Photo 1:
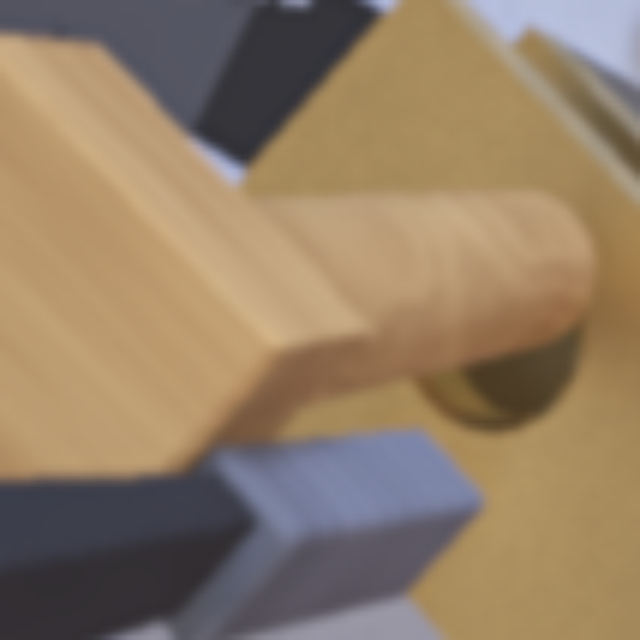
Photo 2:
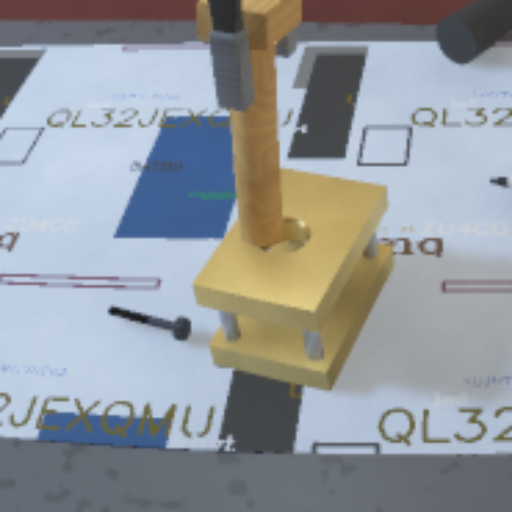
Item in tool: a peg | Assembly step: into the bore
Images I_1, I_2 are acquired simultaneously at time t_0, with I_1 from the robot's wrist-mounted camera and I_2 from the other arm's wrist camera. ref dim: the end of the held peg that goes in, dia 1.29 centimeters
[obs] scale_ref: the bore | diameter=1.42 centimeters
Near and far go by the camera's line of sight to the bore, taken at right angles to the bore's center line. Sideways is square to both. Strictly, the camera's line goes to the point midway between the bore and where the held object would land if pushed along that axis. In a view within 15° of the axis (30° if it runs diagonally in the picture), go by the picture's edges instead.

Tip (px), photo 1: (520,268)
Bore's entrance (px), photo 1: (492,335)
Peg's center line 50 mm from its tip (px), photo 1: (230,311)
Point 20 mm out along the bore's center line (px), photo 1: (382,327)
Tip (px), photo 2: (261,233)
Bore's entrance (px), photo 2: (283,235)
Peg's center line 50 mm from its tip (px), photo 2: (252,73)
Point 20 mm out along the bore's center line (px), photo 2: (273,179)
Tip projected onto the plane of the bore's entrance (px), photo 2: (262,235)
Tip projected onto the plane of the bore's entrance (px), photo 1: (525,269)

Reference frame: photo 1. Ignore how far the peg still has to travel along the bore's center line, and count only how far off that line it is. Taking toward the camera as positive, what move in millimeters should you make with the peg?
-2.3 mm

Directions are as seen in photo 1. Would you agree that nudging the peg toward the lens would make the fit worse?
Yes

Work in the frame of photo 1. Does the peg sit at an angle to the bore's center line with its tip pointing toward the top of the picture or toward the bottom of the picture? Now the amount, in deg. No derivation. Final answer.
Up, 6 degrees

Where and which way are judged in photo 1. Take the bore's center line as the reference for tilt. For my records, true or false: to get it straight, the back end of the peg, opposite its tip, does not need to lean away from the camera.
False
